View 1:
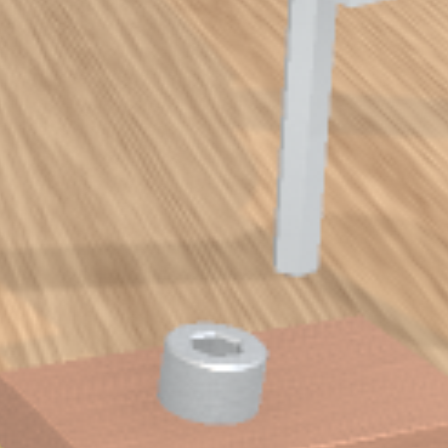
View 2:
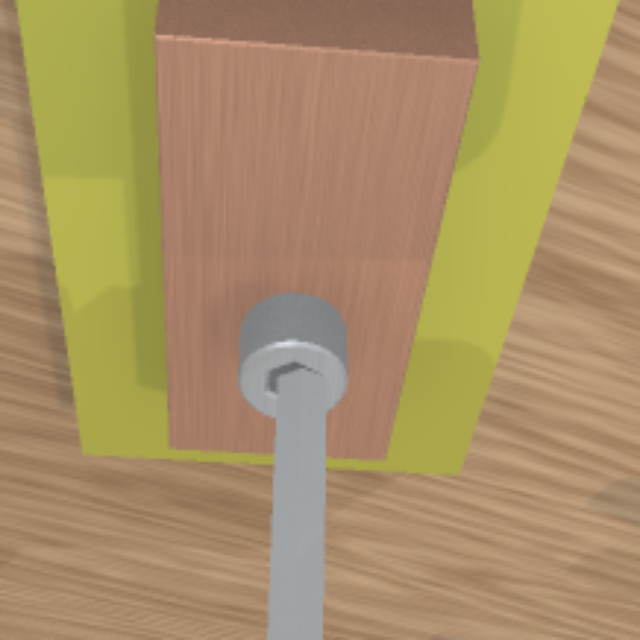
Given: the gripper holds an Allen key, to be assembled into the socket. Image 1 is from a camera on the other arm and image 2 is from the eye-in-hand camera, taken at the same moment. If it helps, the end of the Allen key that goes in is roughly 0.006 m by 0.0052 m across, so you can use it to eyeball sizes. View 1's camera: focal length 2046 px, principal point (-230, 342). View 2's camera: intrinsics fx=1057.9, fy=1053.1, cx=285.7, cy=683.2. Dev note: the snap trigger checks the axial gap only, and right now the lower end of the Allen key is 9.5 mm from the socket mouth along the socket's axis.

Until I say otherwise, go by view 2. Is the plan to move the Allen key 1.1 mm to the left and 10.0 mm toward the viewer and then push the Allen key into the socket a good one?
No. That move goes the wrong way. Swing the Allen key's tail end 6° toward the viewer, pivoting on its tip. Roll it 4° clockwise, as seen from its tail end. Shift the Allen key 1.1 mm to the left and 10.0 mm away from the viewer. Then slide it straight in.
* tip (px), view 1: (294, 268)
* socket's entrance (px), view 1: (216, 344)
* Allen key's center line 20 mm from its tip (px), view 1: (304, 122)
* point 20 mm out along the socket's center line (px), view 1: (237, 200)
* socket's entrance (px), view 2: (292, 384)
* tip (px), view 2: (302, 383)
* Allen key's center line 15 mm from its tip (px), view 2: (298, 503)
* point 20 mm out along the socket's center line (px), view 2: (291, 519)
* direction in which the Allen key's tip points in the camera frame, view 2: [0.03, -0.92, 0.38]
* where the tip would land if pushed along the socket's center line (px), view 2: (302, 319)
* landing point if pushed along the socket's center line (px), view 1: (283, 334)
